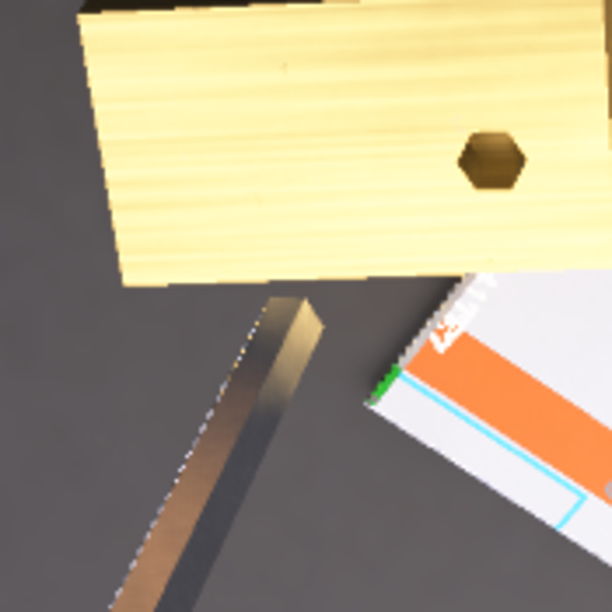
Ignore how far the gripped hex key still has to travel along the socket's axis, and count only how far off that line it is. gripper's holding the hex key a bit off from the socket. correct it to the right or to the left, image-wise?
to the right

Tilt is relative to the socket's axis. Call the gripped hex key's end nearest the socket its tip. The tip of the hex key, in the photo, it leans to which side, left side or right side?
right

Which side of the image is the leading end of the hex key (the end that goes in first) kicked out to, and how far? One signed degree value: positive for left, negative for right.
-4°

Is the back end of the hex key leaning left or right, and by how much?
Left, 4°
